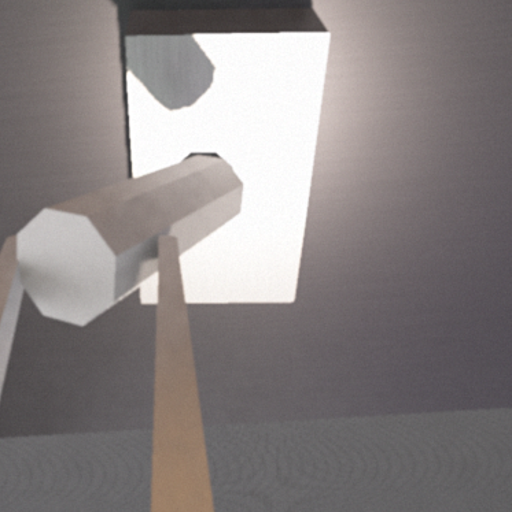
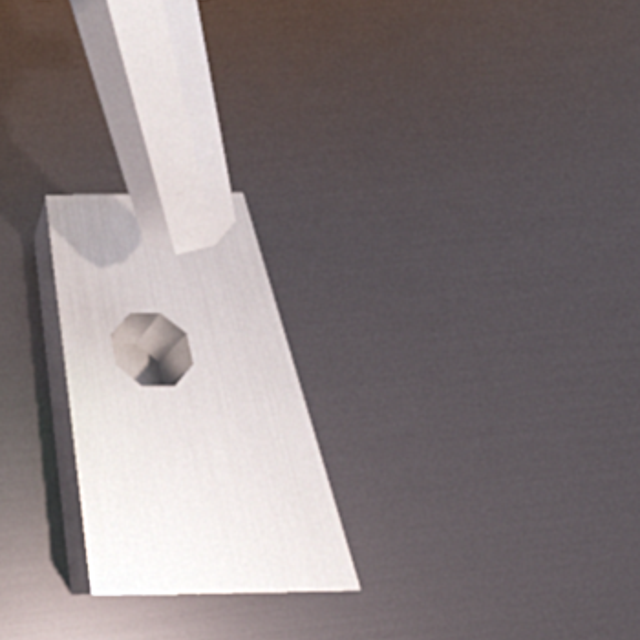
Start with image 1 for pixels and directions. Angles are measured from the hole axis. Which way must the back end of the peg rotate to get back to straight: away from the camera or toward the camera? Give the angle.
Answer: Away from the camera, 23°
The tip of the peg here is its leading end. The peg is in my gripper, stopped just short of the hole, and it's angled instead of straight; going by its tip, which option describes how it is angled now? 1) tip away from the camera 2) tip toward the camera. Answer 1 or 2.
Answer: 1
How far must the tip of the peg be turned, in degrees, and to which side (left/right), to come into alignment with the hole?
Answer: 22 degrees, left
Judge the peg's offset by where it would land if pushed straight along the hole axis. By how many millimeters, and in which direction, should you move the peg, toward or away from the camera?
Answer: 18 mm away from the camera
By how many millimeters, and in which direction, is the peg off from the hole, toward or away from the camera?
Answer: 18 mm toward the camera
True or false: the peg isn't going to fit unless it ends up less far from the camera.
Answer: False
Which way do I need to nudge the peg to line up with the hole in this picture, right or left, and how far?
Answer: Left, 1 mm
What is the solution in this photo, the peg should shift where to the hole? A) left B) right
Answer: A
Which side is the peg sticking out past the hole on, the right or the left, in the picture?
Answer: right
